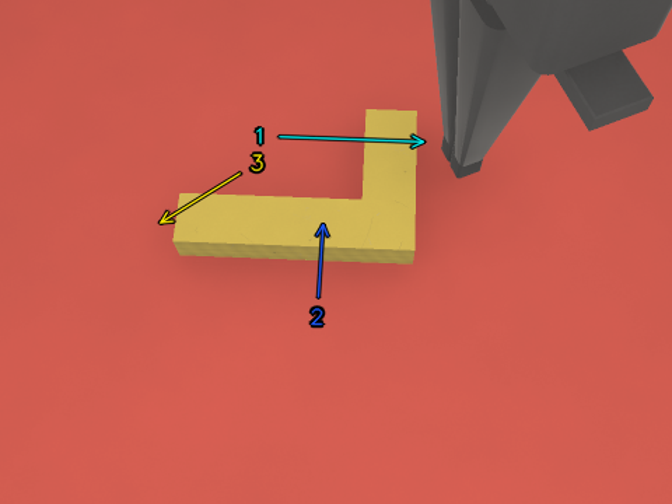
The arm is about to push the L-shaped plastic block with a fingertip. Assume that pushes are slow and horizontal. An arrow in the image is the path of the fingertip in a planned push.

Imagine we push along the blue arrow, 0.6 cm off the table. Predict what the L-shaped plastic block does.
It slides along with almost no turn.
